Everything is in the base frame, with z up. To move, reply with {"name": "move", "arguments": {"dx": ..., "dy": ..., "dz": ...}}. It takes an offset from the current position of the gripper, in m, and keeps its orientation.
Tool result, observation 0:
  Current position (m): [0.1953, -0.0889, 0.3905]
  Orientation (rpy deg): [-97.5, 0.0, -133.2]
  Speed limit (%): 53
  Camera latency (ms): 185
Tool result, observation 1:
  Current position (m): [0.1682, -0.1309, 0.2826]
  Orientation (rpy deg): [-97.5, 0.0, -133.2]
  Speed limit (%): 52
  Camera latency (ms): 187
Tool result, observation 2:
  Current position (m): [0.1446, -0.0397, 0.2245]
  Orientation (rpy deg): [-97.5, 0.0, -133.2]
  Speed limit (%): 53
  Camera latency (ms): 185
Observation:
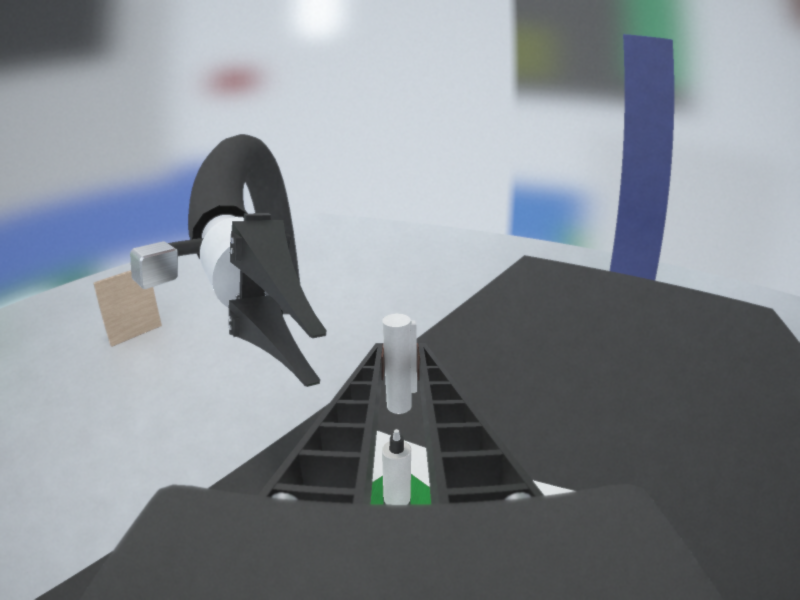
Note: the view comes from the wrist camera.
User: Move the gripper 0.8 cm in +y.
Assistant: {"name": "move", "arguments": {"dx": 0.0000, "dy": 0.0080, "dz": 0.0000}}
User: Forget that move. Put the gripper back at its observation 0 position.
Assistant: {"name": "move", "arguments": {"dx": 0.0507, "dy": -0.0492, "dz": 0.1660}}
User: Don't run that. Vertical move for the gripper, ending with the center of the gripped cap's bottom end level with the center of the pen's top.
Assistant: {"name": "move", "arguments": {"dx": 0.0000, "dy": 0.0000, "dz": -0.0186}}
